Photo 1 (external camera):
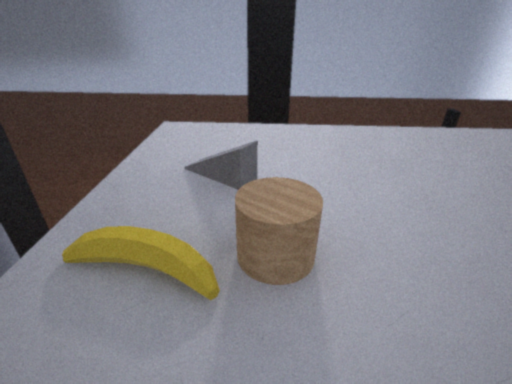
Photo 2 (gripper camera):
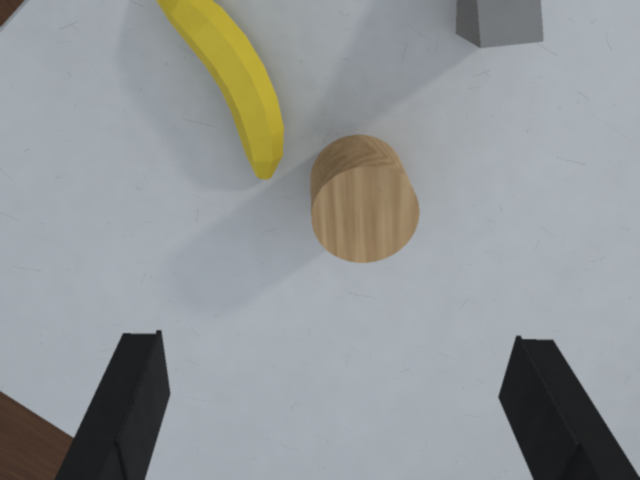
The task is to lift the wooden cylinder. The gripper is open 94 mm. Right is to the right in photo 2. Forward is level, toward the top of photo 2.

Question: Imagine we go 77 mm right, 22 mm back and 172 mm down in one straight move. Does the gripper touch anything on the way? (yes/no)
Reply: yes
